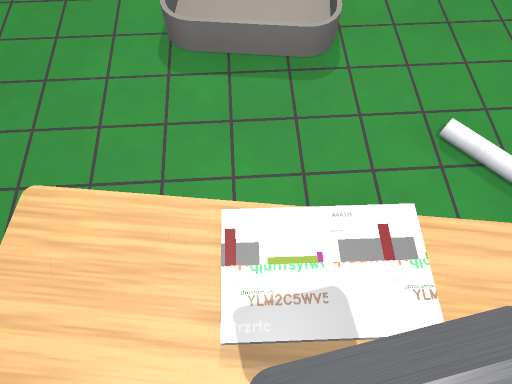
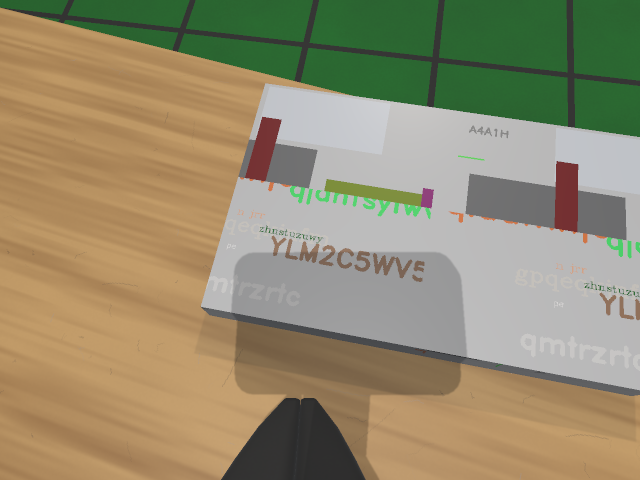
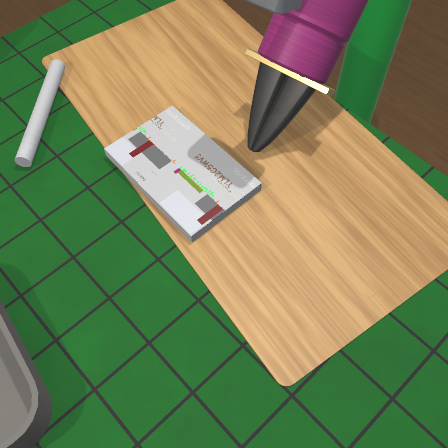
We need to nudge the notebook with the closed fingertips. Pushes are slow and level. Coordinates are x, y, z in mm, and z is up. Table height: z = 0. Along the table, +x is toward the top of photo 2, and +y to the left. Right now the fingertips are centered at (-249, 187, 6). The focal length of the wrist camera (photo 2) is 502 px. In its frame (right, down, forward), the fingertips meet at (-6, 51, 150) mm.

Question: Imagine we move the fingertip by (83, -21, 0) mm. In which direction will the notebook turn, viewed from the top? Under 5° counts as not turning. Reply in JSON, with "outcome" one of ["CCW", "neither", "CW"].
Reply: {"outcome": "CW"}
